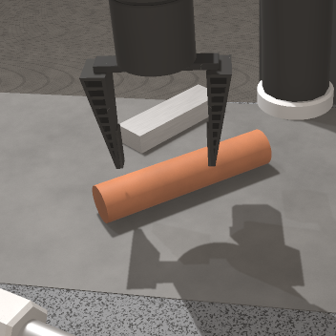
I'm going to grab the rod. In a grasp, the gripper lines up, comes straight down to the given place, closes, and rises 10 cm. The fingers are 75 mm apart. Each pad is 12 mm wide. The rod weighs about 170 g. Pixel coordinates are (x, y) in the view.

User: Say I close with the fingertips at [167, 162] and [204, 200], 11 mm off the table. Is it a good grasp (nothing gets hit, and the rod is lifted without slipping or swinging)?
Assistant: Yes
